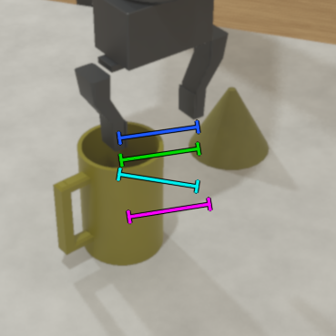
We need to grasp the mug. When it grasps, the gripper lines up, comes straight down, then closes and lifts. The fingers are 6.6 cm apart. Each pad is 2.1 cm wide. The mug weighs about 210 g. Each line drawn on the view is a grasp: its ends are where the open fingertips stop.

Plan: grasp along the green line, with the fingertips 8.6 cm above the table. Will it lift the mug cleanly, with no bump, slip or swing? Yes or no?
Yes
